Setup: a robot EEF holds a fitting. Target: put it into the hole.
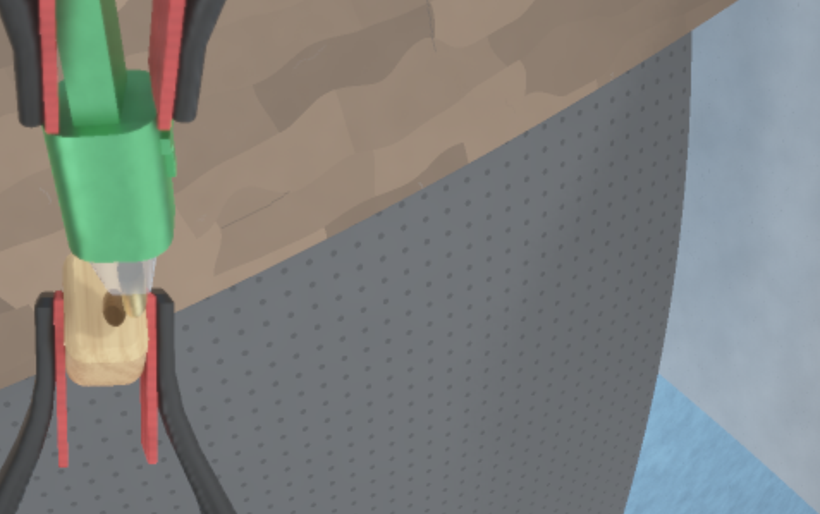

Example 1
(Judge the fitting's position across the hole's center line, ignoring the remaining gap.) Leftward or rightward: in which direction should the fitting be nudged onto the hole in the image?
Leftward

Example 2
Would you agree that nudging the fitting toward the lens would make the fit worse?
Yes

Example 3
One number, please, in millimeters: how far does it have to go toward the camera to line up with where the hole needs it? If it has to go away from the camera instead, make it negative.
-3.0 mm

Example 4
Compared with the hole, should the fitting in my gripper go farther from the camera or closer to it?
It should go farther from the camera.

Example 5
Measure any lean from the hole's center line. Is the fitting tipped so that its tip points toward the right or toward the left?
Its tip points toward the right.

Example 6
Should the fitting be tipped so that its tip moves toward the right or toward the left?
Its tip should move toward the left.

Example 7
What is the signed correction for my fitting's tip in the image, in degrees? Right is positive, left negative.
-11.5°

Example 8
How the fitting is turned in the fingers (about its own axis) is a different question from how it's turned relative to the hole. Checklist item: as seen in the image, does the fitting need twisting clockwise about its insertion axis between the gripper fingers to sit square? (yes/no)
No

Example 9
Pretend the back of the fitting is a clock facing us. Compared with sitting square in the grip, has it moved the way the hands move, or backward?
It has moved the way the hands move, 9.9°.

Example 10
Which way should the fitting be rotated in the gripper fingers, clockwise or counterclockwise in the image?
Counterclockwise

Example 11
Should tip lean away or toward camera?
away

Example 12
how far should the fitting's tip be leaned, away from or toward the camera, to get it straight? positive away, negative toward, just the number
+15.3°

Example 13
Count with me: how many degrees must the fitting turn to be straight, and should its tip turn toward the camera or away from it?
15.3 degrees, away from the camera.

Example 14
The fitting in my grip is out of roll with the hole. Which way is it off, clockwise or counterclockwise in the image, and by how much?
Clockwise, by 8.7°.

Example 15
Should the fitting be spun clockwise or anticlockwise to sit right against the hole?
anticlockwise

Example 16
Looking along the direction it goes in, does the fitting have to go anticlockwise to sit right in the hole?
Yes
